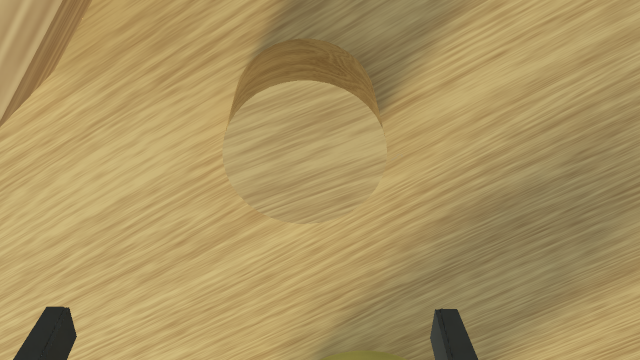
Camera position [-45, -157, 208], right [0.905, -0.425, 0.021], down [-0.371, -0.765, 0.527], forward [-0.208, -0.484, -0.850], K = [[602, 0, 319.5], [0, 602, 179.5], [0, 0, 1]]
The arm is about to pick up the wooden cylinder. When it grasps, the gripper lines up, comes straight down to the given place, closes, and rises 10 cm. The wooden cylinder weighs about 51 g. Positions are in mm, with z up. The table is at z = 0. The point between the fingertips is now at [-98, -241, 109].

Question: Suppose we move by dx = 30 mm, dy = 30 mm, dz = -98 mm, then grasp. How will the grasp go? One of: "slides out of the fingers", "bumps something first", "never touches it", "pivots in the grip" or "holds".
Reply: never touches it
